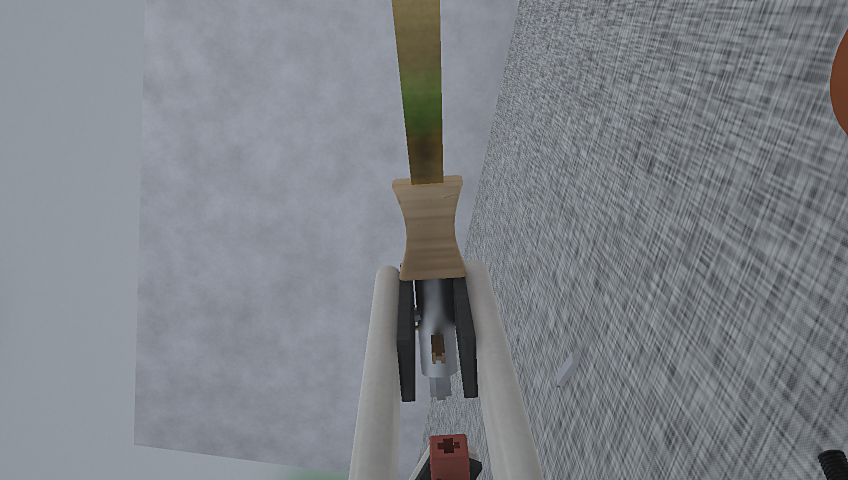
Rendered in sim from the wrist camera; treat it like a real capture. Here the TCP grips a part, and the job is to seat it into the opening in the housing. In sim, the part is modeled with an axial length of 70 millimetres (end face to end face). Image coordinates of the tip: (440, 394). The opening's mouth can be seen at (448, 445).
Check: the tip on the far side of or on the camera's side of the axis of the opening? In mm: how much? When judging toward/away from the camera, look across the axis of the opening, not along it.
far side, 3.0 mm
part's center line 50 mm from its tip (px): (422, 104)
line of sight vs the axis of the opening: 51°
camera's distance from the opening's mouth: 11.6 cm
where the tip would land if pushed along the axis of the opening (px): (443, 434)
